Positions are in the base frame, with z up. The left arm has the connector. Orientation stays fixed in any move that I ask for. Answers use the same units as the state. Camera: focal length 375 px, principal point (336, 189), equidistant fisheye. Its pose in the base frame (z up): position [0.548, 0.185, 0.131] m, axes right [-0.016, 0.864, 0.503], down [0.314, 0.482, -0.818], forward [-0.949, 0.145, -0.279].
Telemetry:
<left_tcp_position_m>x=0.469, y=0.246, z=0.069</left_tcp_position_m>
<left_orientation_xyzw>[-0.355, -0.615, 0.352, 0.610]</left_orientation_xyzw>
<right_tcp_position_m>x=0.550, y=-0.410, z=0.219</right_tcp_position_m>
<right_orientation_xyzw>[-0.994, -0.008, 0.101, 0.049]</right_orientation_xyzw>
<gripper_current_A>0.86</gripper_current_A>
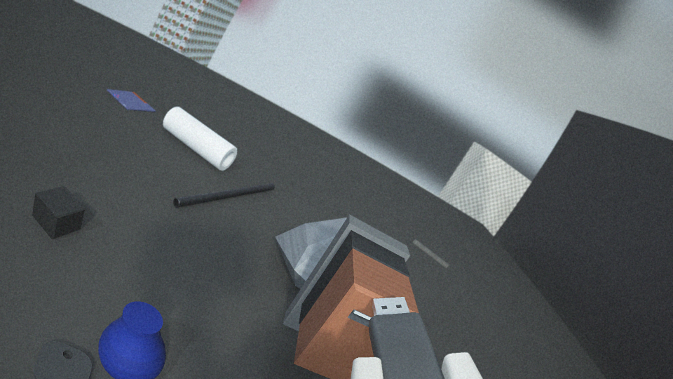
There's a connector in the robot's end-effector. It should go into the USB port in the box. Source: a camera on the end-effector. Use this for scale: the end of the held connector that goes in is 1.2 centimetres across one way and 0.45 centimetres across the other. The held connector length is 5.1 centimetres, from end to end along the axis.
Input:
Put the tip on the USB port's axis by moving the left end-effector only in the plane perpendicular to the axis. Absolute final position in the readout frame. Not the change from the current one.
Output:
x=0.469, y=0.243, z=0.057
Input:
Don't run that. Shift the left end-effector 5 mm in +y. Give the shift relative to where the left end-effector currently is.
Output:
x=0.000, y=0.005, z=0.000
